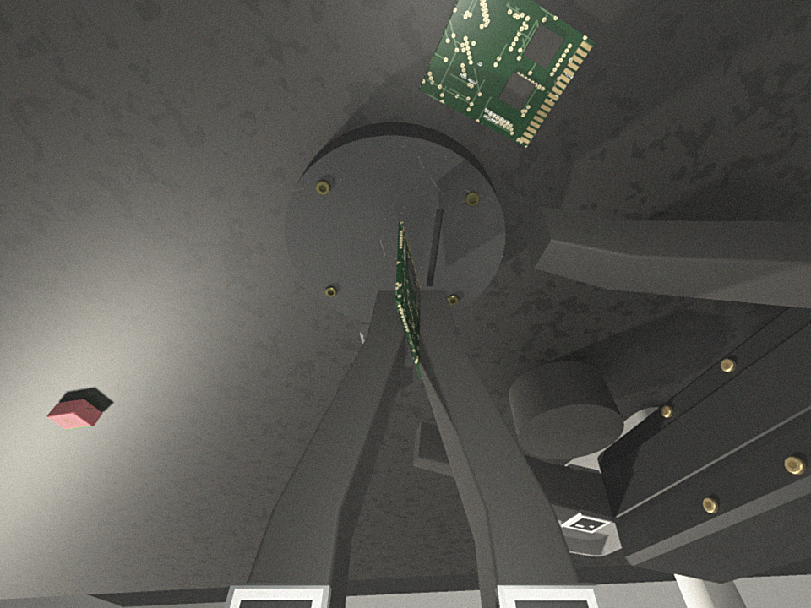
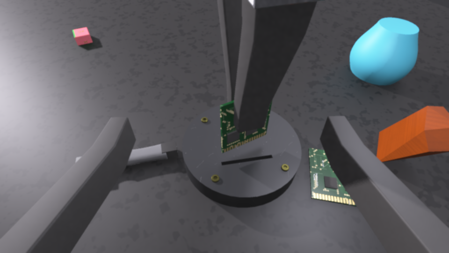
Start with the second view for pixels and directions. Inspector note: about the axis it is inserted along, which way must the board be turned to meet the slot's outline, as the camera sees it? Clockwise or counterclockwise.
clockwise
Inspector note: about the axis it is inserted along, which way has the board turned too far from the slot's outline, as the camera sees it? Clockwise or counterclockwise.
counterclockwise
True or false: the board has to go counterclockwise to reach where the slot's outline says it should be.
False.
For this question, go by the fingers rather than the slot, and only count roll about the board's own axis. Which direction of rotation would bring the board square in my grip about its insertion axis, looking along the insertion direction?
Clockwise
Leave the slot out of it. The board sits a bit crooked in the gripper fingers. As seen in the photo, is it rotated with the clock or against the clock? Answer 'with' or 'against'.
against
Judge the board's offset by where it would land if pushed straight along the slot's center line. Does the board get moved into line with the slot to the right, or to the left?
right
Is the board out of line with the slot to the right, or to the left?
left
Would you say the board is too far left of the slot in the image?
Yes
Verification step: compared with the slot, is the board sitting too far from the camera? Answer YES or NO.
YES
